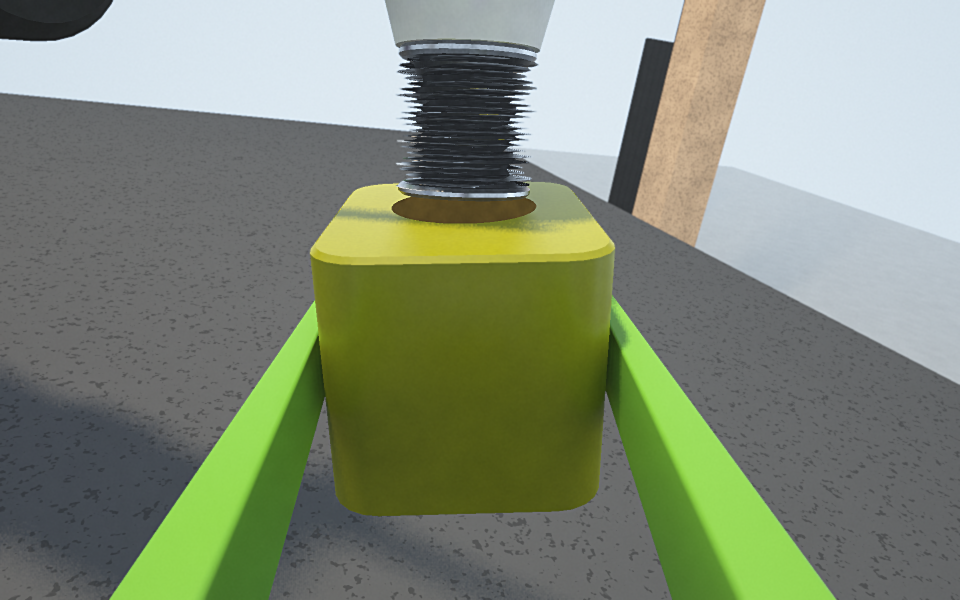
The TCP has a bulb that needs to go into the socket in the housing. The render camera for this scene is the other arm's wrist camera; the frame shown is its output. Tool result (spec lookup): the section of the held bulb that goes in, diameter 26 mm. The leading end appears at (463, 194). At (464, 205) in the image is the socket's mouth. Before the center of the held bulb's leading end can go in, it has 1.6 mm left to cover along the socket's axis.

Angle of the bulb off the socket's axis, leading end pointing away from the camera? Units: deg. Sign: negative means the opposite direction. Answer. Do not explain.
-6.5
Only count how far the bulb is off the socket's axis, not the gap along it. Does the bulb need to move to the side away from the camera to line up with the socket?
No
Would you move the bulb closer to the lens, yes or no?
Yes
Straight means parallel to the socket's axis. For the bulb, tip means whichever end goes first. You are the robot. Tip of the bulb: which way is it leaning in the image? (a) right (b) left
b
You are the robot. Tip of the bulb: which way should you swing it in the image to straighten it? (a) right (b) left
a
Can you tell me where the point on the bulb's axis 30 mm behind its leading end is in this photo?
(468, 24)
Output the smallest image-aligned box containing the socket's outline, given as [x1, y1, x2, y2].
[391, 190, 536, 223]
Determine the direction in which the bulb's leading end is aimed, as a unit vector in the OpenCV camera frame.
[-0.03, 0.97, 0.25]
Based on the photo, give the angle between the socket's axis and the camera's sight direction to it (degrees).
77.1°
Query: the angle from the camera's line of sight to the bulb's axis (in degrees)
84.6°
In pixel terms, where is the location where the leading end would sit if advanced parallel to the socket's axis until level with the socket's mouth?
(464, 202)
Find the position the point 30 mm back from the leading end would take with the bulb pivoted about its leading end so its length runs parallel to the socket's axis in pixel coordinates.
(460, 22)
